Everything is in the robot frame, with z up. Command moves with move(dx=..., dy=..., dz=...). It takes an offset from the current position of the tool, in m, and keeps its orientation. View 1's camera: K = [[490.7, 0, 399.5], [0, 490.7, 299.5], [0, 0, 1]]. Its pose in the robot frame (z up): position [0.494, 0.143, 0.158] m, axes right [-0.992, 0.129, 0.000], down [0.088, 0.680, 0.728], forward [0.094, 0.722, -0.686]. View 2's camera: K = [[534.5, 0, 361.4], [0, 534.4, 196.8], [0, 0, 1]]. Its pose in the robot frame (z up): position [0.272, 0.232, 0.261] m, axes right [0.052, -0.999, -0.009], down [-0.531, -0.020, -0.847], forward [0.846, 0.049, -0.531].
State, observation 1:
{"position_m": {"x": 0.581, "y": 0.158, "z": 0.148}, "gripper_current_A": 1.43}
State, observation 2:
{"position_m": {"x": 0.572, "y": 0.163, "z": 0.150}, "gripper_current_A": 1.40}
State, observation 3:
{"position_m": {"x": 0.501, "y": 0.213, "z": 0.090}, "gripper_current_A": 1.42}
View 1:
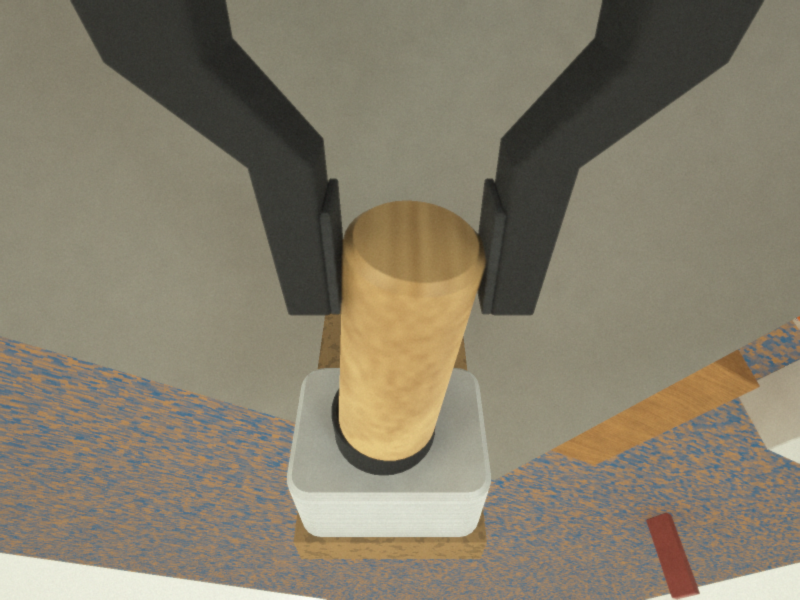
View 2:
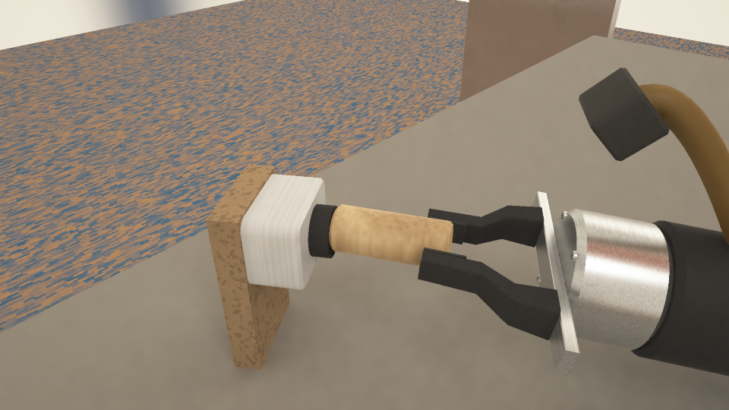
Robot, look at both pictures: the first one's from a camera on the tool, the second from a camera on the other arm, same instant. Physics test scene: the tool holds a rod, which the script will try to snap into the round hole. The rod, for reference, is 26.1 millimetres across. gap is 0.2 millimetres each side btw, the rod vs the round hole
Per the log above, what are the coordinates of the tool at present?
{"x": 0.501, "y": 0.213, "z": 0.090}
